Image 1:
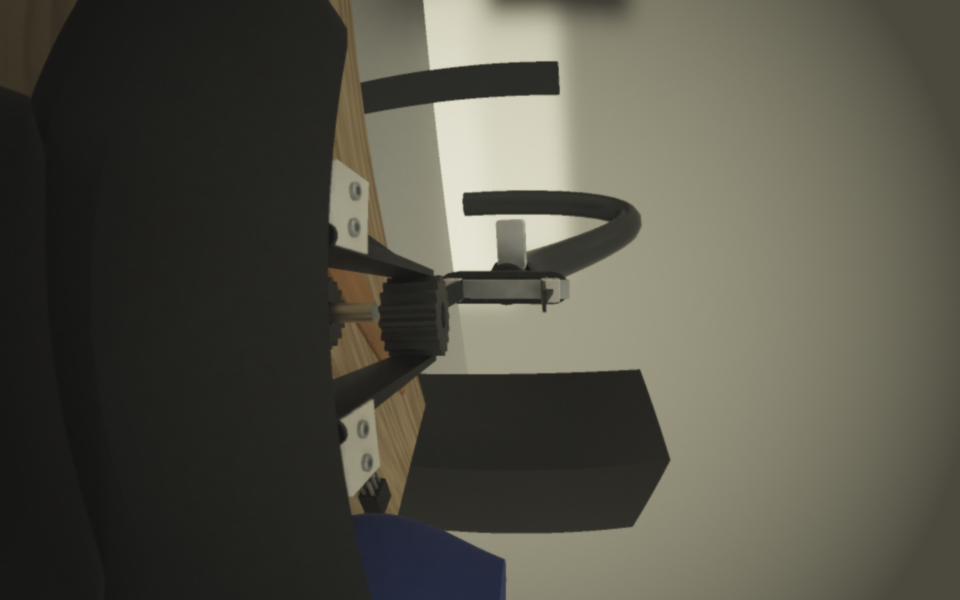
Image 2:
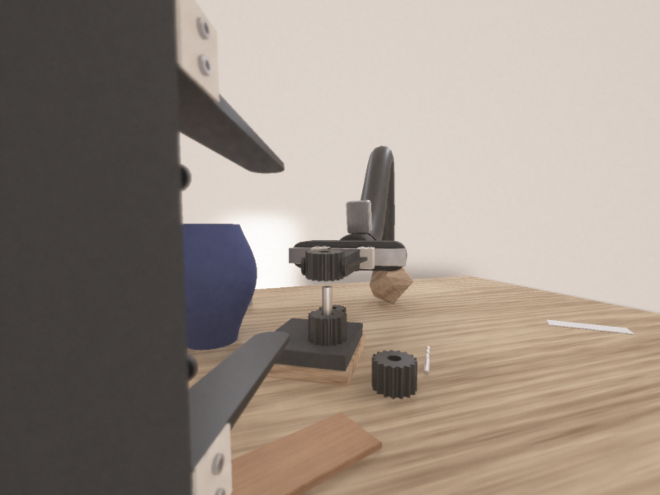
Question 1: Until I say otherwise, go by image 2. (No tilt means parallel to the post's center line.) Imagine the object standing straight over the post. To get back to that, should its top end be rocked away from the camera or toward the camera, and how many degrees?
Away from the camera, 3 degrees.
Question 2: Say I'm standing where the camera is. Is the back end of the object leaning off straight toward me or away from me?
Toward
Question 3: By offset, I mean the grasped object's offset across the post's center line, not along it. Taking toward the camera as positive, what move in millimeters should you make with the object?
1.7 mm
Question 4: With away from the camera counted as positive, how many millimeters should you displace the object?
-1.7 mm
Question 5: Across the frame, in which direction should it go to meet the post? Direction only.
right
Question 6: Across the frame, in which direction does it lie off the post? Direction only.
left
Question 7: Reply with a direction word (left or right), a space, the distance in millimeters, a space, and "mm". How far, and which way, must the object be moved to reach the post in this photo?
right 1.9 mm
